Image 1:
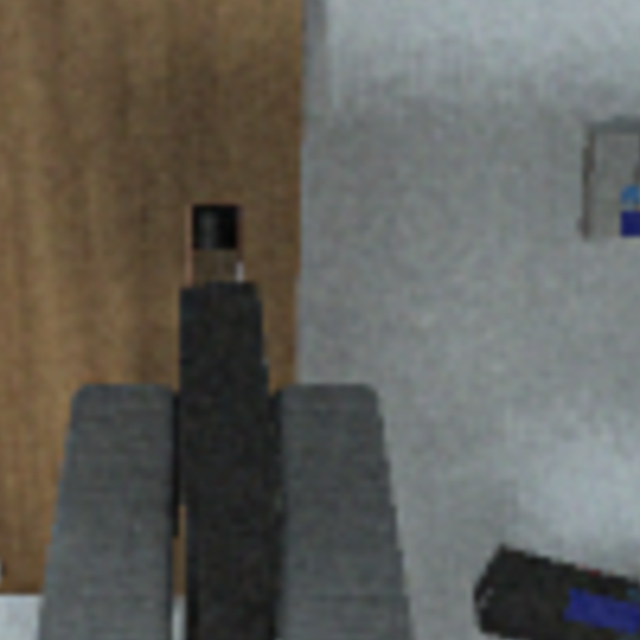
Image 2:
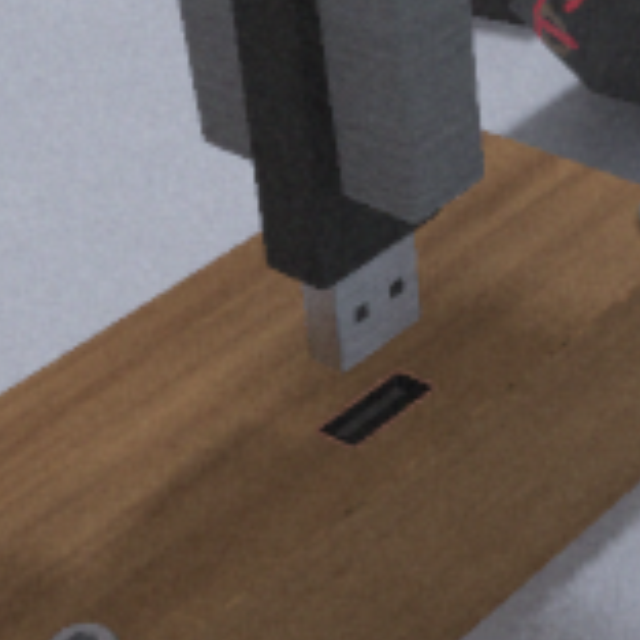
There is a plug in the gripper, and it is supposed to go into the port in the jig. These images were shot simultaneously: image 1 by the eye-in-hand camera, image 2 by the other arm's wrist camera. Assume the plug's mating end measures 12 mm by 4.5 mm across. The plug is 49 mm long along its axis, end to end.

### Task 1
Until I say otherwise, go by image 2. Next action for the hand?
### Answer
It's lined up and straight, so push it straight in.
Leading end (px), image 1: (215, 299)
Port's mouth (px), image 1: (216, 256)
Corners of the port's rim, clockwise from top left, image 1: (192, 204), (239, 204), (239, 306), (193, 306)
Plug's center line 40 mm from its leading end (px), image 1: (228, 547)
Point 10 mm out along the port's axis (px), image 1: (215, 303)
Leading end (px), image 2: (366, 338)
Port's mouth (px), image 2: (377, 408)
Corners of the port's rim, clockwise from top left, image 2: (317, 430), (398, 371), (435, 387), (354, 447)
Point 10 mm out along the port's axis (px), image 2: (366, 329)
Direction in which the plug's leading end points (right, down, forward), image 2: [-0.01, 0.77, 0.64]
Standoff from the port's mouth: 9.0 mm
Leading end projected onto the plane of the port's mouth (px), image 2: (375, 409)
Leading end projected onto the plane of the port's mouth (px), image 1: (215, 257)
